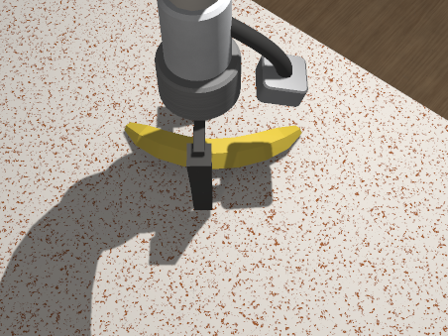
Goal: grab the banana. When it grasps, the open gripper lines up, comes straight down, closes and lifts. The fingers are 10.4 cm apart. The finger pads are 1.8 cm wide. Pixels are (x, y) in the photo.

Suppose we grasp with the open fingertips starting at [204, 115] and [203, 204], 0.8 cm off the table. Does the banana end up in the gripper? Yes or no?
Yes
